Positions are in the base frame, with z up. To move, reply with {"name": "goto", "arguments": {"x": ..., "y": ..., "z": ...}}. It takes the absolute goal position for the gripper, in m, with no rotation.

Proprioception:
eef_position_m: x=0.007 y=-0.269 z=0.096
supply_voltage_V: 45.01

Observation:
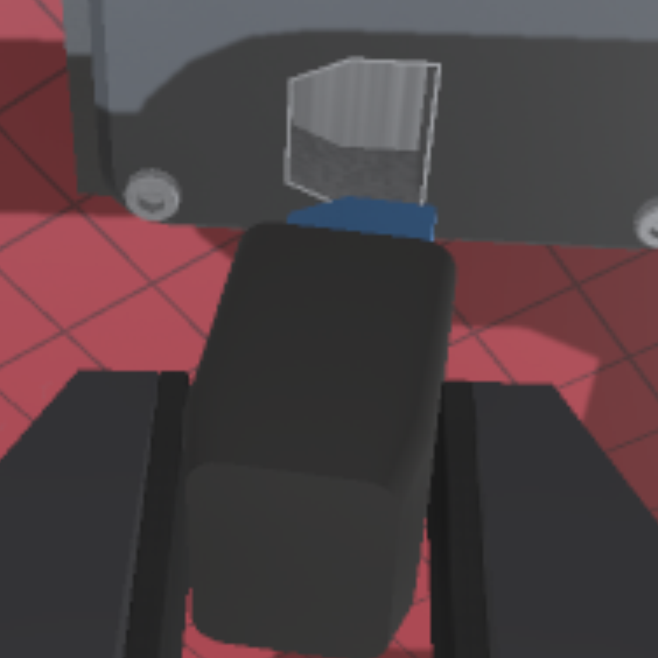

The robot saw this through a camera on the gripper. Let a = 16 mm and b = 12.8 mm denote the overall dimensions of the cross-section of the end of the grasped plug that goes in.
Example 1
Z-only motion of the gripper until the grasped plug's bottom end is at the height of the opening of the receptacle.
{"name": "goto", "arguments": {"x": 0.007, "y": -0.269, "z": 0.077}}
